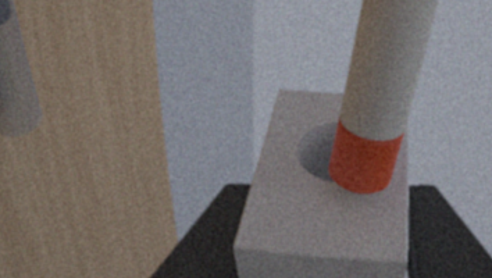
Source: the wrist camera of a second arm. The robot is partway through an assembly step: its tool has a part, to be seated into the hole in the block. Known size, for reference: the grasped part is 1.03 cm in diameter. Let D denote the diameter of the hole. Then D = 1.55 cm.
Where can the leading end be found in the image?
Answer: [359, 177]

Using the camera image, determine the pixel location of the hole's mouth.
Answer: [341, 150]

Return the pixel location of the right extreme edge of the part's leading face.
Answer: [384, 180]

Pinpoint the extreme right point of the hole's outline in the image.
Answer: [386, 151]

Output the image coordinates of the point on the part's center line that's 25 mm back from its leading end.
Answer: [390, 43]

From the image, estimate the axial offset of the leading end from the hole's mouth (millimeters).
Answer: 0.9 mm

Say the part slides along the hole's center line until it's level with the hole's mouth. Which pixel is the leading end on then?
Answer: [358, 180]

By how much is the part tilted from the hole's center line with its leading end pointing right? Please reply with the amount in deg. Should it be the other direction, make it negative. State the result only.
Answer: -9

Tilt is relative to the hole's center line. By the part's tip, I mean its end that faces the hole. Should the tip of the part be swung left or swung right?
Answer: It should be swung right.

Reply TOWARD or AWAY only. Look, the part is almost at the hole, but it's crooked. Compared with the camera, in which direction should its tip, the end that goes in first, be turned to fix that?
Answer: AWAY

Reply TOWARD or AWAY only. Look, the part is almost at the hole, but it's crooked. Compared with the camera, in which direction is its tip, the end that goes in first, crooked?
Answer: TOWARD

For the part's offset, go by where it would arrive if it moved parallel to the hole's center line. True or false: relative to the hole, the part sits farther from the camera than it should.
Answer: False

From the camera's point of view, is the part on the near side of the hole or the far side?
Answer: The near side.
